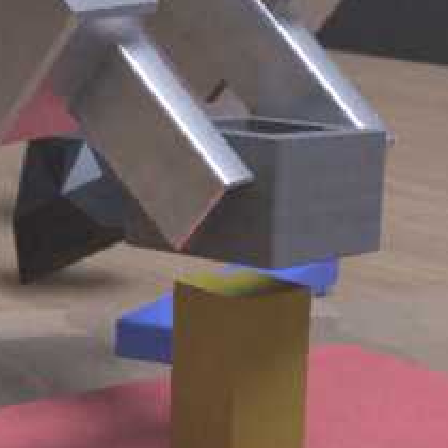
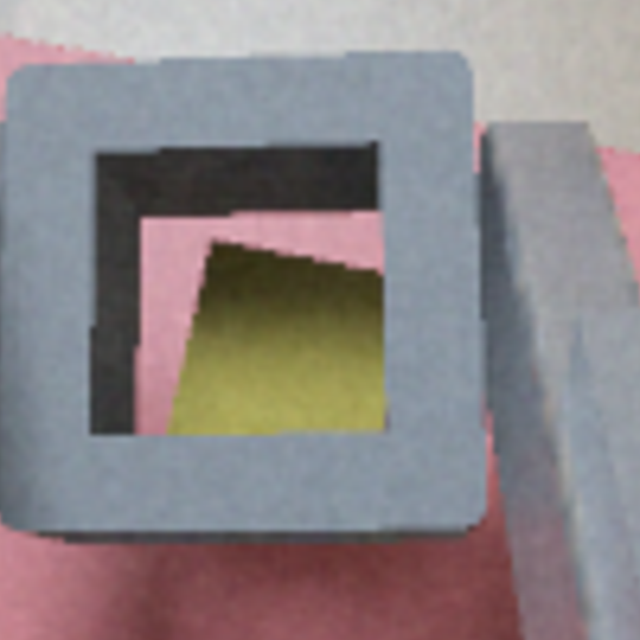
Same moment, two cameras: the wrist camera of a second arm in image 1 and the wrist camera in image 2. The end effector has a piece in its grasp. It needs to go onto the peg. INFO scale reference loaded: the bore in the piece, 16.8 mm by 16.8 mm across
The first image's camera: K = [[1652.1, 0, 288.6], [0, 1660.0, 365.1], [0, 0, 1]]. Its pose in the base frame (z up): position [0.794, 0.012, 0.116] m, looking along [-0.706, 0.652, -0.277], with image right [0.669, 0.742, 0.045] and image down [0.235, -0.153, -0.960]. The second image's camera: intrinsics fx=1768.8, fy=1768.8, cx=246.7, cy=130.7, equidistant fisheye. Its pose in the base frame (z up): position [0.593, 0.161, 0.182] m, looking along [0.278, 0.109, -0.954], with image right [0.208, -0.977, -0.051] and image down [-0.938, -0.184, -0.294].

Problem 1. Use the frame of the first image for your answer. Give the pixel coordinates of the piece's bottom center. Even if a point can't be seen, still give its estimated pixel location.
[253, 247]
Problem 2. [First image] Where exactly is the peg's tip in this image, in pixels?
[242, 283]
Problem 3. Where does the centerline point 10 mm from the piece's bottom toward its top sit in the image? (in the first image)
[256, 180]
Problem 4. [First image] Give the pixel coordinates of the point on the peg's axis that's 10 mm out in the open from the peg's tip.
[245, 216]
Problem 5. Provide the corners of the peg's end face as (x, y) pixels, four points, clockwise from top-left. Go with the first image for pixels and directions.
[173, 279], [248, 268], [312, 287], [236, 299]
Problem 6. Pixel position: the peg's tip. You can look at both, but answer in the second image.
[289, 357]
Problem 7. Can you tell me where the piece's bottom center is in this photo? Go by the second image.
[263, 337]
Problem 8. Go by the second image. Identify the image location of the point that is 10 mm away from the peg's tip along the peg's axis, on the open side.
[285, 330]
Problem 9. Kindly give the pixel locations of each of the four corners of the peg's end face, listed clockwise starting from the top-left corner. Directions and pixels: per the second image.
[210, 237], [412, 276], [372, 479], [165, 437]
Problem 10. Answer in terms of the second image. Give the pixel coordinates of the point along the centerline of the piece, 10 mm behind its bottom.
[249, 311]
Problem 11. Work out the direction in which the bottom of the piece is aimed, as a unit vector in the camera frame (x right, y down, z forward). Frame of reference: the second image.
[0.10, 0.27, 0.96]
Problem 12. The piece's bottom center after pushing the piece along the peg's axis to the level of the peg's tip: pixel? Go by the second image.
[266, 350]
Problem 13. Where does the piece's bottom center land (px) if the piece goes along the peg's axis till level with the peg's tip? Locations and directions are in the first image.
[251, 282]
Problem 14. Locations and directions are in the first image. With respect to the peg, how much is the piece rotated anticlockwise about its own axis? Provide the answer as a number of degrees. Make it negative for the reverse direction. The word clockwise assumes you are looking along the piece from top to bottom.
+12
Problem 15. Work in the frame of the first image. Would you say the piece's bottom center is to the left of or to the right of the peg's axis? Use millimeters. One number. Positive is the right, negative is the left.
+1.4
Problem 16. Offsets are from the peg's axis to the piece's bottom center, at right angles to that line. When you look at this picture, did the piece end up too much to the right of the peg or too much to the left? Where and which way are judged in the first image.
right
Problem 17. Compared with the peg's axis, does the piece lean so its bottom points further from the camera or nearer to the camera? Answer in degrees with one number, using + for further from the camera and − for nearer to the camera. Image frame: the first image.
-3
